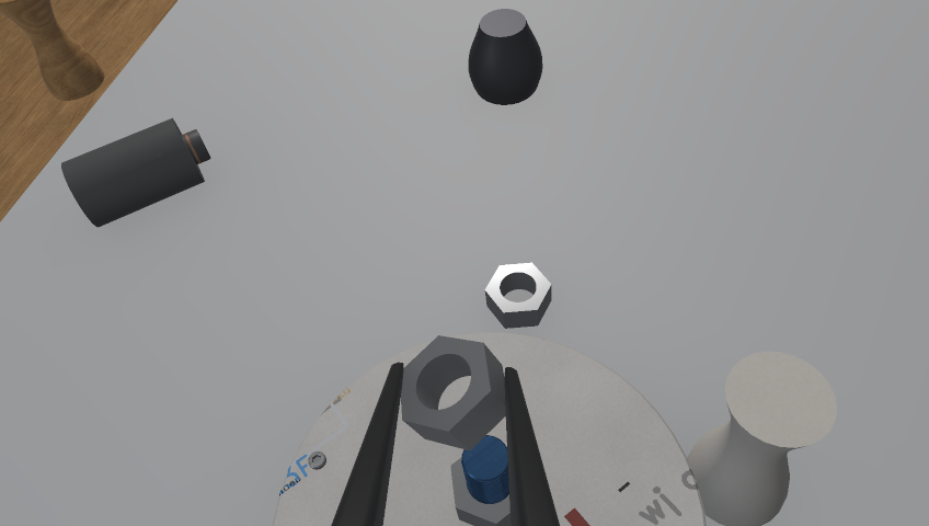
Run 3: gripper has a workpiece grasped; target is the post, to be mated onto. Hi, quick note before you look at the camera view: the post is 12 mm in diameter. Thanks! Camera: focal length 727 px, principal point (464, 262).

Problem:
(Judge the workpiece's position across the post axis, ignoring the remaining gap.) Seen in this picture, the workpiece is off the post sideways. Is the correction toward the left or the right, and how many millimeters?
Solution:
Toward the right, 2.2 mm
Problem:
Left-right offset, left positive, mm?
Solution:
2.2 mm
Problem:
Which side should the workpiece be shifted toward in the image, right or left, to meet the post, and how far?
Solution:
Right, 2.2 mm
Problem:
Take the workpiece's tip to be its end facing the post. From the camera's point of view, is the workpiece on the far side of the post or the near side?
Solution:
The far side
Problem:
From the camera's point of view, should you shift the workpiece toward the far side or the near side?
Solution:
The near side
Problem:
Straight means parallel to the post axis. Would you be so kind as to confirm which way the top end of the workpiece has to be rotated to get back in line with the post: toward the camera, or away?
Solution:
Toward
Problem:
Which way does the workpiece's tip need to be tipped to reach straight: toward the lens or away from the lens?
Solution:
Away from the lens, by 4°.
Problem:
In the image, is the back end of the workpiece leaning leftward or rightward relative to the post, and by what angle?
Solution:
Leftward, 19°
